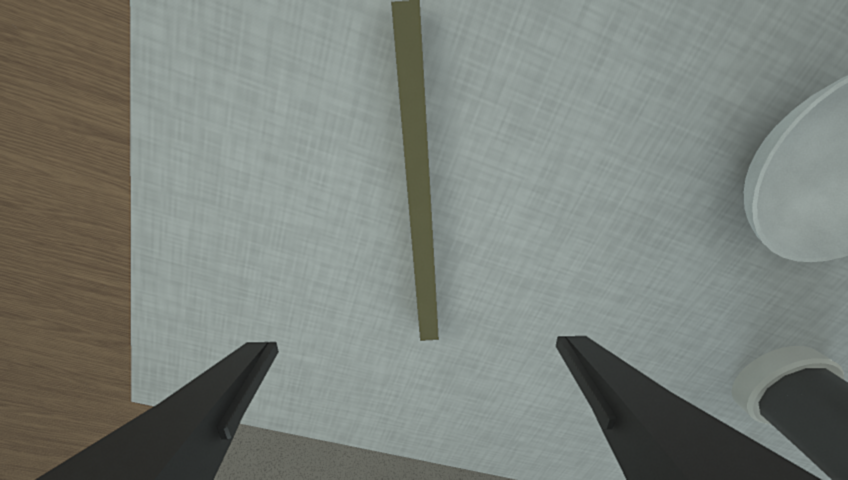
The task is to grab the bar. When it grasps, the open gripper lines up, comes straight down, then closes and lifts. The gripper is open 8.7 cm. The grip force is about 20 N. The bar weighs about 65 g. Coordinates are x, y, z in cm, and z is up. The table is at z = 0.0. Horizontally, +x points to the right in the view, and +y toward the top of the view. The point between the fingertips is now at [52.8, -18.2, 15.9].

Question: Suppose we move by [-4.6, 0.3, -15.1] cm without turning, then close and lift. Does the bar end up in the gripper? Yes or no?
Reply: No

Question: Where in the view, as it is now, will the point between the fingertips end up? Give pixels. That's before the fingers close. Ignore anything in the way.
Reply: [355, 201]
